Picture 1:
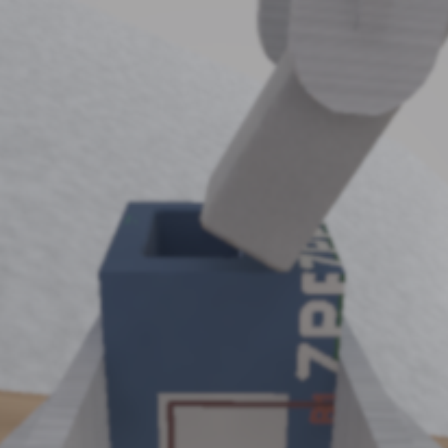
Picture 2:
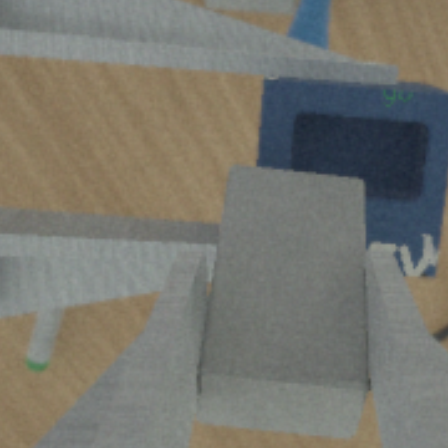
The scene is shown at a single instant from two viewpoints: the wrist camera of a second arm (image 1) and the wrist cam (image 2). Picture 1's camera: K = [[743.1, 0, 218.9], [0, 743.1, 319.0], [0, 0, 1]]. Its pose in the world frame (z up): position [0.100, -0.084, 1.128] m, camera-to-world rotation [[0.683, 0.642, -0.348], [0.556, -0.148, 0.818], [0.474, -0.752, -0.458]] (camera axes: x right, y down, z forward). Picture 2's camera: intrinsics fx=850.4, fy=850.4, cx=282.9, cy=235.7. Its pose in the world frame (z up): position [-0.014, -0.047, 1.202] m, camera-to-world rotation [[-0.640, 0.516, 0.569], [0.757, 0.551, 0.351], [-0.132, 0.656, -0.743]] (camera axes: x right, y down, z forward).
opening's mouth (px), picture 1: (194, 230)
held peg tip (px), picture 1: (243, 224)
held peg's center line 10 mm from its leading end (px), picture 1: (284, 159)
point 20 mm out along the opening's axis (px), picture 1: (193, 89)
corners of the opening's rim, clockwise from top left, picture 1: (155, 208), (238, 209), (241, 257), (141, 256)
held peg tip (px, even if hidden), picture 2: (293, 197)
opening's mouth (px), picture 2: (358, 157)
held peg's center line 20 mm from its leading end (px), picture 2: (287, 287)
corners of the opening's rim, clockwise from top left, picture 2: (294, 112), (430, 123), (420, 202), (287, 191)
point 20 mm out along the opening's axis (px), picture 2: (371, 178)
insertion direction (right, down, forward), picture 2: [-0.01, -0.24, 0.97]
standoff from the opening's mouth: 4.2 mm
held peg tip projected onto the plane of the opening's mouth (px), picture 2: (293, 193)
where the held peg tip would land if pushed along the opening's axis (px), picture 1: (242, 254)
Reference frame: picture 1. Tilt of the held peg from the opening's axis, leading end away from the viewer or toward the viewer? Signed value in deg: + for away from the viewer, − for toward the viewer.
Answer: 1
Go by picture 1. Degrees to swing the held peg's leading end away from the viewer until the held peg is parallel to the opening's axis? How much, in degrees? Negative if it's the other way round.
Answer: -1
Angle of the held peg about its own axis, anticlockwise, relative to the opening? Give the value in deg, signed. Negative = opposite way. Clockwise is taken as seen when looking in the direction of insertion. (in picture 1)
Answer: -2
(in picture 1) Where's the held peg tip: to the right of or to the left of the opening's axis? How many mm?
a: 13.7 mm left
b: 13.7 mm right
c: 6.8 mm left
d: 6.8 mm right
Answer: d
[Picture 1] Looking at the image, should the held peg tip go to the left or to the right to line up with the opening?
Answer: left
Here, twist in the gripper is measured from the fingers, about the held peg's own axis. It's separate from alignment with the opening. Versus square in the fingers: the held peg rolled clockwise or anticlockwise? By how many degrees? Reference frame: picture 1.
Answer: 6° clockwise
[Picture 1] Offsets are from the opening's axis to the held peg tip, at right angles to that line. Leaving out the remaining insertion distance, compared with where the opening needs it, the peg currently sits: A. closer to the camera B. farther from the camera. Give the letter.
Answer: A
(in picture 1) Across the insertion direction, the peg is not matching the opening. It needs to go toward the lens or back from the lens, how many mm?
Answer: Back from the lens, 10.4 mm.
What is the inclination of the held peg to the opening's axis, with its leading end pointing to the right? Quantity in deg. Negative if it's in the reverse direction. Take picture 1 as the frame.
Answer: -30
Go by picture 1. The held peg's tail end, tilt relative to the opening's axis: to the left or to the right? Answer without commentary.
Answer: right
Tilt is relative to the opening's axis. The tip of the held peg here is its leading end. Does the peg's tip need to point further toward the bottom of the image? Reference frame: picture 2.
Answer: Yes
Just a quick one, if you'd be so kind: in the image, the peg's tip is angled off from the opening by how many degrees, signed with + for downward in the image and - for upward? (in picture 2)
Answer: -30°
